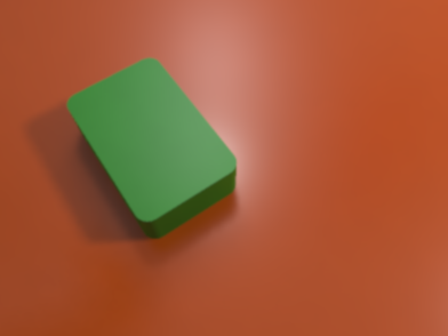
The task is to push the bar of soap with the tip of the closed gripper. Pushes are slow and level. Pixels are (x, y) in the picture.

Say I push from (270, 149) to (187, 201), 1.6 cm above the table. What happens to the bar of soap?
It slides, and turns clockwise by about 35° (seen from above).
